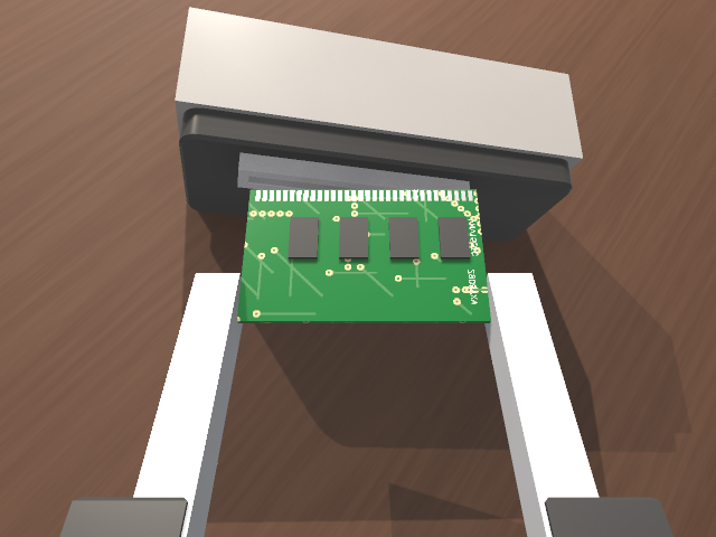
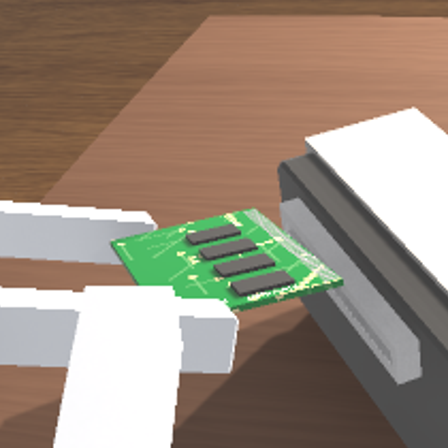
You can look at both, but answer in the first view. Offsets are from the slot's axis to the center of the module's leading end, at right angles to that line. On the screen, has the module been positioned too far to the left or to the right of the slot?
It has been positioned too far to the right.
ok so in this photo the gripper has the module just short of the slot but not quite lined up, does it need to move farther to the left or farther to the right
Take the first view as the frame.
farther to the left
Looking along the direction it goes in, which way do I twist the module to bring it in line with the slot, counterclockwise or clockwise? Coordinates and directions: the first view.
Twist it 13° clockwise.
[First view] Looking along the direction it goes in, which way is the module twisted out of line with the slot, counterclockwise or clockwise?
It's twisted 13° counterclockwise out of line.
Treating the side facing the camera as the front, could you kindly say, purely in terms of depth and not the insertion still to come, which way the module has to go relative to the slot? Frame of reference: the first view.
Toward the back
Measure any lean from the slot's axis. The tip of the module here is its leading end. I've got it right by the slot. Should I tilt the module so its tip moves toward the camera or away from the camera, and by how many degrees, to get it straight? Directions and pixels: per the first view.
Tip toward the camera, 4°
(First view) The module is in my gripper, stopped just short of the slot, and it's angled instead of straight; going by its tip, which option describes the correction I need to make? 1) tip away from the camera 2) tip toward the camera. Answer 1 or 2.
2
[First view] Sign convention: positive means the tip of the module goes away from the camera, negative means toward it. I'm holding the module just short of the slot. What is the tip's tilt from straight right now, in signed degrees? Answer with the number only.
4
